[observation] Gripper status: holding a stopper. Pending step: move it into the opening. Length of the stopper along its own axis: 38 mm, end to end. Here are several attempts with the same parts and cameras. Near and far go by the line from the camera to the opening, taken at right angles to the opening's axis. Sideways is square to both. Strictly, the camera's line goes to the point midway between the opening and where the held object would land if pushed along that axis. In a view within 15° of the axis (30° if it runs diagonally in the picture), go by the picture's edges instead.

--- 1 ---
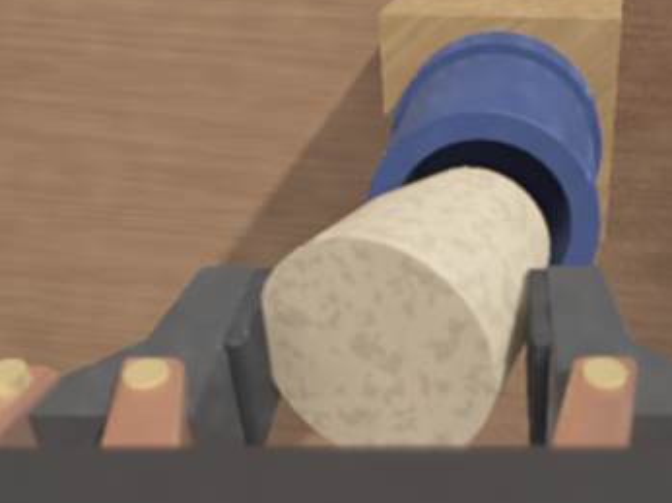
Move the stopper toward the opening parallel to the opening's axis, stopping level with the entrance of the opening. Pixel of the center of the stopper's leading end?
(481, 213)

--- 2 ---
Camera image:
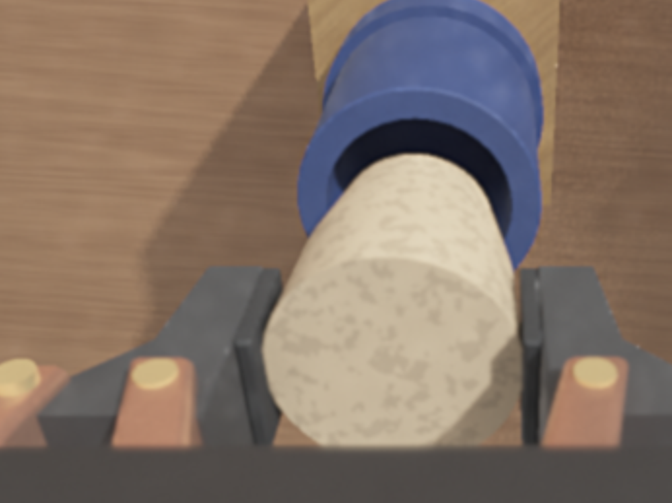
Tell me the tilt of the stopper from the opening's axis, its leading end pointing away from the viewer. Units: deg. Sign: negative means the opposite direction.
0
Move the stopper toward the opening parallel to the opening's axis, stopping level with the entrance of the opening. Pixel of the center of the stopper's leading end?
(419, 206)

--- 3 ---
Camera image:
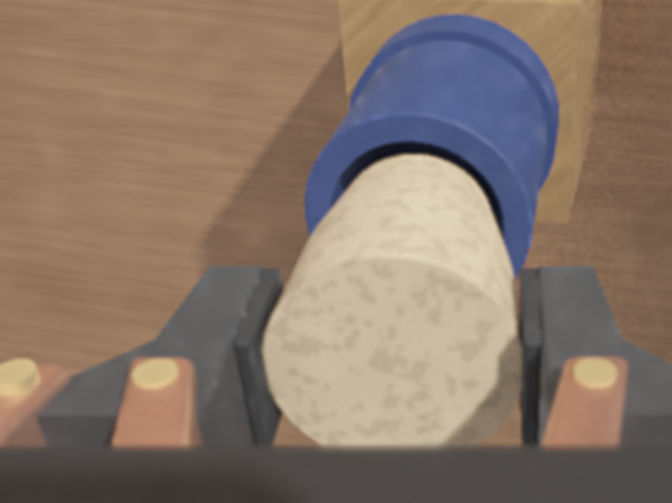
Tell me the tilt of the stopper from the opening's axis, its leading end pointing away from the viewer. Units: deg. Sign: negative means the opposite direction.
2
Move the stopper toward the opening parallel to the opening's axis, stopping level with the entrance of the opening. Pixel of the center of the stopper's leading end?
(430, 191)

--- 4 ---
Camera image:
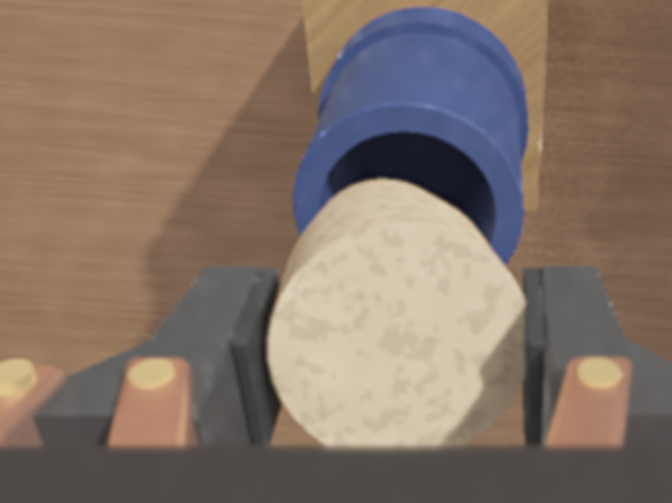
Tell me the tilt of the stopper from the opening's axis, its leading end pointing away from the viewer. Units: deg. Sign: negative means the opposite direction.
13
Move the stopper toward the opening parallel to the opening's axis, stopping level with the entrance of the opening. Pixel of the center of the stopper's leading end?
(392, 212)

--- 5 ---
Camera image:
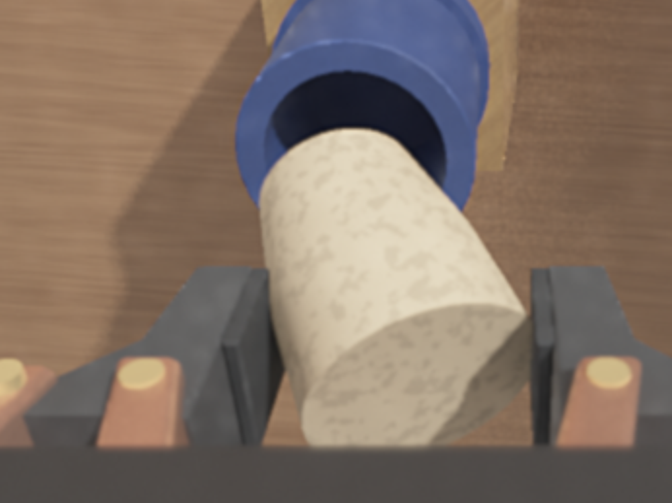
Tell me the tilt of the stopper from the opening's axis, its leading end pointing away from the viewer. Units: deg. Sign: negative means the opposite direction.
-9
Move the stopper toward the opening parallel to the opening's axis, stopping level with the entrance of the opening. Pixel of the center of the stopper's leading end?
(353, 148)

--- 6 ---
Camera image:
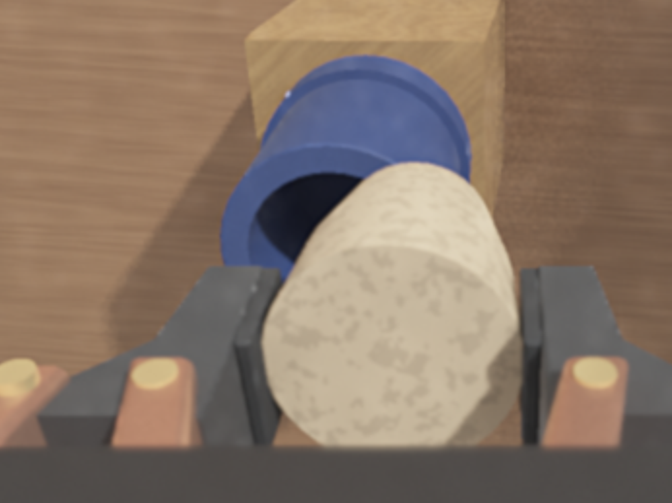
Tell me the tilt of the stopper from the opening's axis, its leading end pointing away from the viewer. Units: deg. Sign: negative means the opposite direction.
0
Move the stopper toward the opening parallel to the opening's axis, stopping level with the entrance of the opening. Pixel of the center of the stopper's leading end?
(421, 210)

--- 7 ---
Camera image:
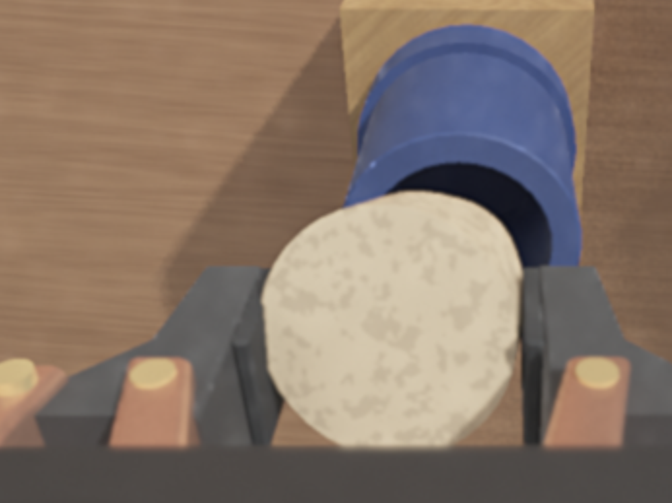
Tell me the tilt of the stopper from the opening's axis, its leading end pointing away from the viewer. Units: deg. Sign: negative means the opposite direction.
18
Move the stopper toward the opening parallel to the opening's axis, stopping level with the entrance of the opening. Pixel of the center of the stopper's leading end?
(446, 256)

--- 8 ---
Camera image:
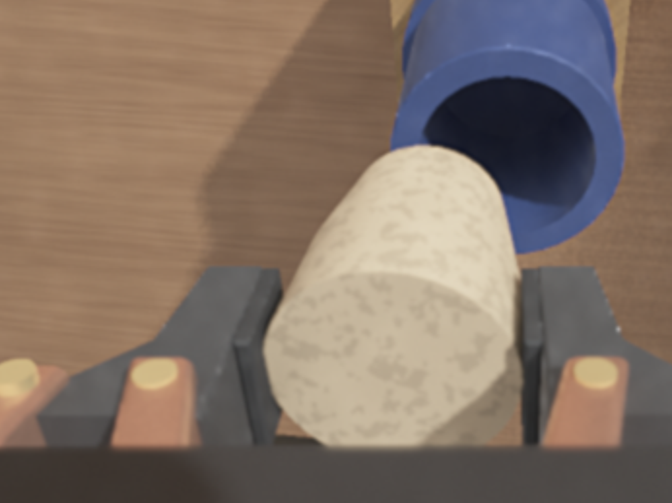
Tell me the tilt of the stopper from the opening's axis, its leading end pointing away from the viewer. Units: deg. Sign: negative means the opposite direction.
0
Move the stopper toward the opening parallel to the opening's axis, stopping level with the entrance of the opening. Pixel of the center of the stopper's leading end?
(436, 159)
